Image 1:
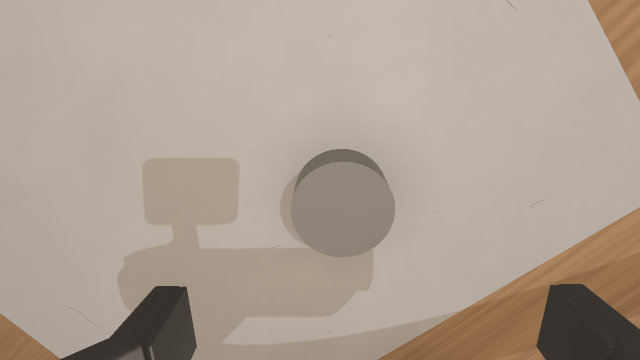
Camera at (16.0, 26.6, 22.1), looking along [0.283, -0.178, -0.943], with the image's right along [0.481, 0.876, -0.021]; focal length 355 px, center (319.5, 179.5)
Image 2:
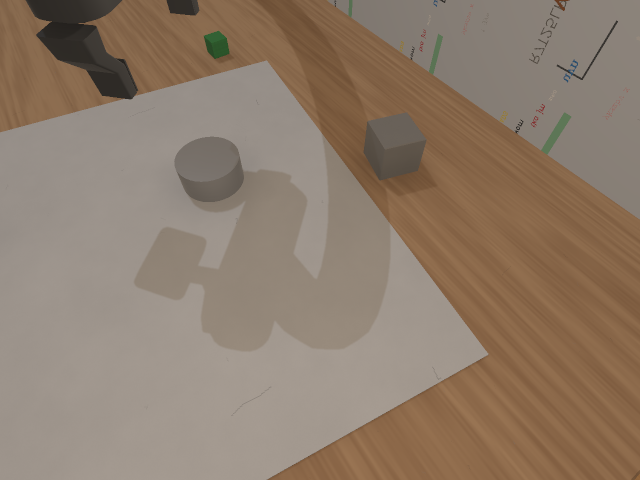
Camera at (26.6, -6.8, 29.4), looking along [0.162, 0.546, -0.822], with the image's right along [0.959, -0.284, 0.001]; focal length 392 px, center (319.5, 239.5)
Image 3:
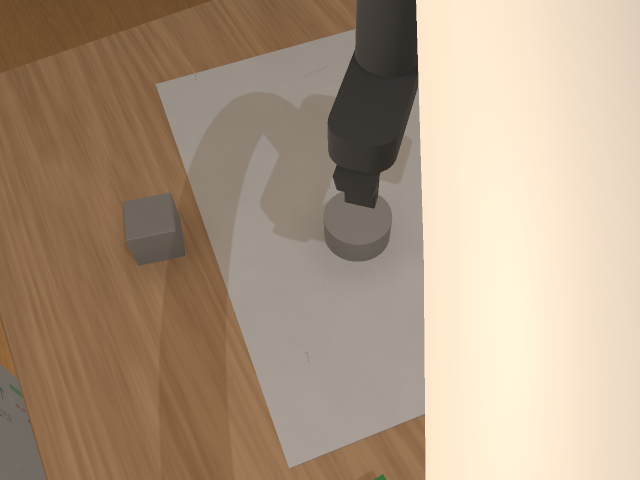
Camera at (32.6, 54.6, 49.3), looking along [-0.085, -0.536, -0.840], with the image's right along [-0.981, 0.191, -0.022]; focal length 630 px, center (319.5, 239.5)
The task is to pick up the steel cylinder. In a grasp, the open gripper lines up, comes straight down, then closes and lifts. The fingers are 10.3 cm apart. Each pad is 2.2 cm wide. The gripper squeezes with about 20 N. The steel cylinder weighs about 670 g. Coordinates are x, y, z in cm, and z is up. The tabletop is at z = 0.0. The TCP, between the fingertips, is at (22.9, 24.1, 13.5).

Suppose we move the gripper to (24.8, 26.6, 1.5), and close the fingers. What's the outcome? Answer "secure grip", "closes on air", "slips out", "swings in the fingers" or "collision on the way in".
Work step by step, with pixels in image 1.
Open fingertips: (312, 188) and (480, 186)
Their height above the table: 1.5 cm
Way in: a finger hits the steel cylinder at (310, 213).
Answer: collision on the way in

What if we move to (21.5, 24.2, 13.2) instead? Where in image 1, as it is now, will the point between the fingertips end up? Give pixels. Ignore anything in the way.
(347, 272)

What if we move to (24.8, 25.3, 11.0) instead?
(412, 293)
